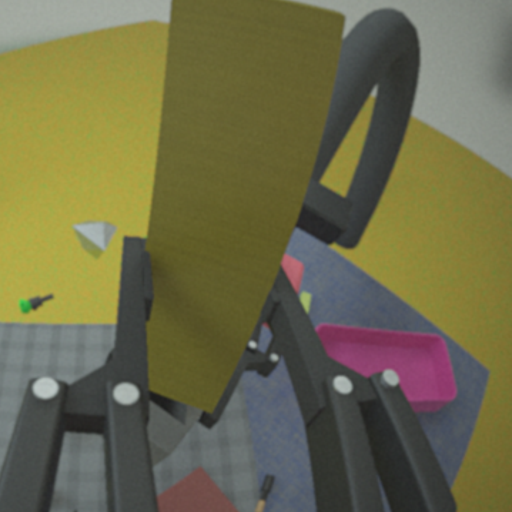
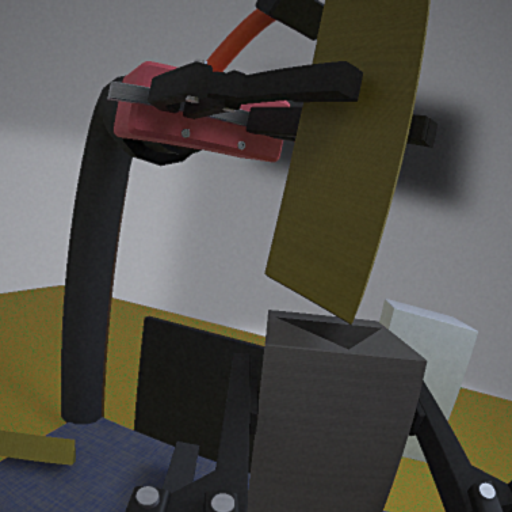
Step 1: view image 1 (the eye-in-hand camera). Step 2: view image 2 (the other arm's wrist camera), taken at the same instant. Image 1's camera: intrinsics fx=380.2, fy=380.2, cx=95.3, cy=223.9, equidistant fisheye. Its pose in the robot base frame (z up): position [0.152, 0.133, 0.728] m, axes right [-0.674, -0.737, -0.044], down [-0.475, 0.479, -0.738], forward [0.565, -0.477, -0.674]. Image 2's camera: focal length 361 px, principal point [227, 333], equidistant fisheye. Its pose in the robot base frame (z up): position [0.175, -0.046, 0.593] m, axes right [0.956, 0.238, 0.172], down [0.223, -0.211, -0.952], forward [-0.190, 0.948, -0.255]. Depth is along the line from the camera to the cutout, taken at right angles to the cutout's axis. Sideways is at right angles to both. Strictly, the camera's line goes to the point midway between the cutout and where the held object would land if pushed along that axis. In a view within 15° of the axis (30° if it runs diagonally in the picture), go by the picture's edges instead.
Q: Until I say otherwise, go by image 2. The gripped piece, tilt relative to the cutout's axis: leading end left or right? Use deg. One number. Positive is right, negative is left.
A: -10
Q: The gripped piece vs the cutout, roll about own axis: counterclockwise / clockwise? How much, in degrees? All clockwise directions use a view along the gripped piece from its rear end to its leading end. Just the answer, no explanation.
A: 13° counterclockwise
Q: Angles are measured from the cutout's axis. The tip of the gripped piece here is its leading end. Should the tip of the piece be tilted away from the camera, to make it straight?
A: No
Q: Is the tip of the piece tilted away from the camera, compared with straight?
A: Yes
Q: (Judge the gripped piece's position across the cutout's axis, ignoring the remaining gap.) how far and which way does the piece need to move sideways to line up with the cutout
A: 4.1 mm right
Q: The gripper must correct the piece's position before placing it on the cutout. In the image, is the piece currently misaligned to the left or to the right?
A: To the left
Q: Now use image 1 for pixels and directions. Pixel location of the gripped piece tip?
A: [176, 378]
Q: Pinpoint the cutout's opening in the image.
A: [164, 380]
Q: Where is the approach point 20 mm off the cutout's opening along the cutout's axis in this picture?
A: [173, 363]
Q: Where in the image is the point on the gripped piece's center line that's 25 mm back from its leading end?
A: [189, 340]
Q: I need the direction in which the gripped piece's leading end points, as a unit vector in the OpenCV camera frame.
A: [-0.03, 0.84, 0.54]
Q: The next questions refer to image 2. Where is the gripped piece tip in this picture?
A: [326, 297]
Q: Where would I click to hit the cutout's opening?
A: [335, 329]
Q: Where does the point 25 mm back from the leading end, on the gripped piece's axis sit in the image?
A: [348, 220]
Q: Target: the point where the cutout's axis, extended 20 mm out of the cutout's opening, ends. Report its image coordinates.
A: [342, 267]
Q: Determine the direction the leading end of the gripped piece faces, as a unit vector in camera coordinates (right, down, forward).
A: [-0.19, 0.89, 0.42]
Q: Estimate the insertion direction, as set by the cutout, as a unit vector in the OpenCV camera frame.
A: [-0.07, 0.97, 0.25]
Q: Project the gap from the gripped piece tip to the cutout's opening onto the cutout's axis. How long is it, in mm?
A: 10.3 mm
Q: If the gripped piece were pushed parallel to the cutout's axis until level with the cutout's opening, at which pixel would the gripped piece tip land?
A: [322, 328]
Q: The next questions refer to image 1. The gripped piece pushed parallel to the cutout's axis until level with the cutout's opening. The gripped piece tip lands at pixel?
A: [171, 386]
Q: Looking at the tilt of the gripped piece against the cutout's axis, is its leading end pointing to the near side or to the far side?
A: near side
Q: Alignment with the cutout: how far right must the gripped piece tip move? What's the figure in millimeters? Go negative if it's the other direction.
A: -4.2
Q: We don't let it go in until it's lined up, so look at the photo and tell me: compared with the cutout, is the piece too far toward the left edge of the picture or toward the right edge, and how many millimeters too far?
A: Toward the right edge, 4.2 mm
